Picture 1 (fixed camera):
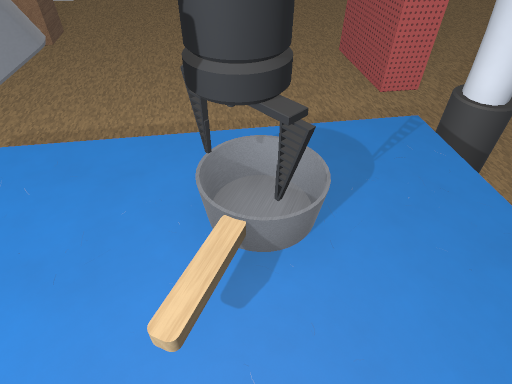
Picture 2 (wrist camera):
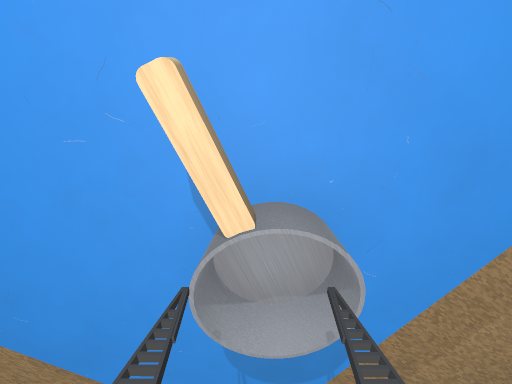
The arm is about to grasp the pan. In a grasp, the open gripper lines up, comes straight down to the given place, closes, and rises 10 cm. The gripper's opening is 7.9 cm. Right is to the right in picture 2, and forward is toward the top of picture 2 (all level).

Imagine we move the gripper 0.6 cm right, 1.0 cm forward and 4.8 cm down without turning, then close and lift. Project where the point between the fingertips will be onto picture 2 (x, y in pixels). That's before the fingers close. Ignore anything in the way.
(266, 229)

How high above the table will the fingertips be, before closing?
3.1 cm

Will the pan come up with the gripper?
No.
